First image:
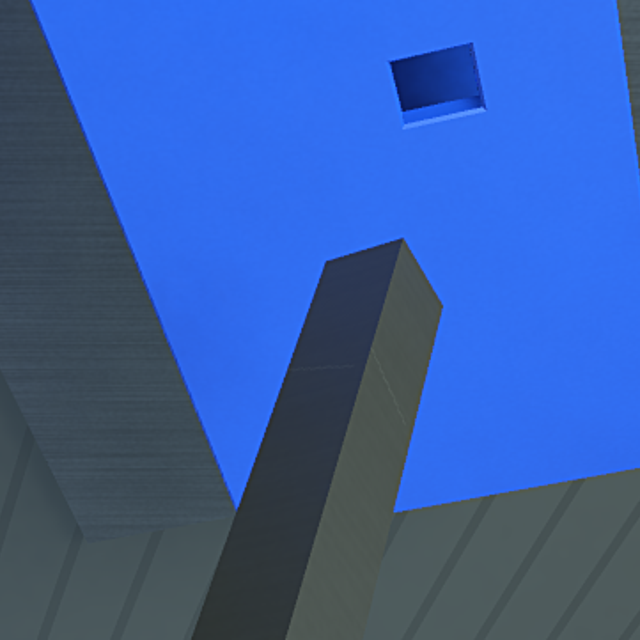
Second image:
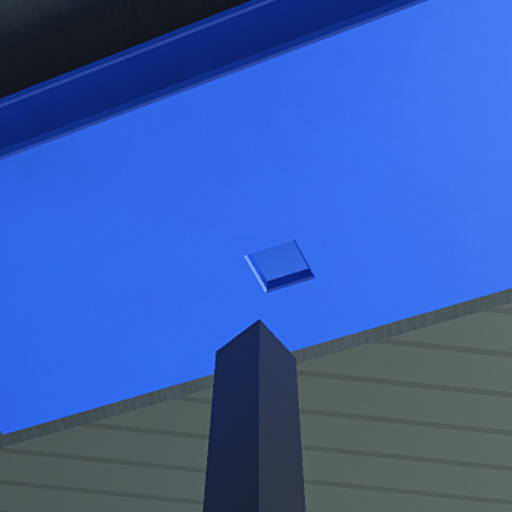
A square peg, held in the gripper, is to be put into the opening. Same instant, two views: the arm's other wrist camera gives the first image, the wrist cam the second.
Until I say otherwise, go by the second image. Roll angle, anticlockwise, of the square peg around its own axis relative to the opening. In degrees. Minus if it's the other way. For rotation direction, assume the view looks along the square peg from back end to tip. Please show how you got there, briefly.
Across its tip, its midline runs from (234, 370) to (277, 338)
Matched to the opening, that would run from (230, 364) to (281, 344)
So it's rolled about 16° anticlockwise
Final answer: +16
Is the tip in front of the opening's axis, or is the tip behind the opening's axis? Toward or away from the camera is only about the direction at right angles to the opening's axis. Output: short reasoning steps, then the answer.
The second image: tip at (255, 354), opening at (279, 266)
The first image: tip at (384, 283), opening at (436, 87)
Let g be the gap along the axis, d the offset away from the second image's camera, and s the offset to the right in the second image
s ≈ -3.4 mm
In the second image it looks 13.0 mm out along the axis: 0.66 g + 0.75 d + 0.01 s = 13.0
In the first image it looks -8.9 mm across the axis (right is positive): 0.91 d + 0.42 s = -8.9
Solving: g = 29.1 mm, d = -8.2 mm
Final answer: In front
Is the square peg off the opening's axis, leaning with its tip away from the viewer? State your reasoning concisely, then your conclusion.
If it were straight, the square peg would be seen about 46° from end-on
It's seen about 29° from end-on
Its back end leans 46 - 29 = 17° toward the viewer, so its tip points away from the viewer
Final answer: Yes
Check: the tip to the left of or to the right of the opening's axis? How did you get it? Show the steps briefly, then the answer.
Tip at (255, 354), opening at (279, 266)
Gap along the axis ≈ 29.1 mm
Pushed straight in, it lands at (261, 230)
Its miss has a component of 19.9 px to the left
Scale that way ≈ 5.78 px/mm
Offset = 19.9 / 5.78 = 3.4 mm
Final answer: Left
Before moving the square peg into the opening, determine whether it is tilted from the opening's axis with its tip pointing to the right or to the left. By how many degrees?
1° left
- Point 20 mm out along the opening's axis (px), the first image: (463, 204)
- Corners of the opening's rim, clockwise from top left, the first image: (389, 64), (469, 45), (482, 109), (404, 126)
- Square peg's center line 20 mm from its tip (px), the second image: (255, 430)
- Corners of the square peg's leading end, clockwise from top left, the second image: (216, 351), (259, 318), (295, 358), (252, 389)
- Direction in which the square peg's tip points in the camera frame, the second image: [0.02, -0.31, 0.95]
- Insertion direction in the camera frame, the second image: [0.05, -0.57, 0.82]
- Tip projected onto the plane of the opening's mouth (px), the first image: (356, 102)
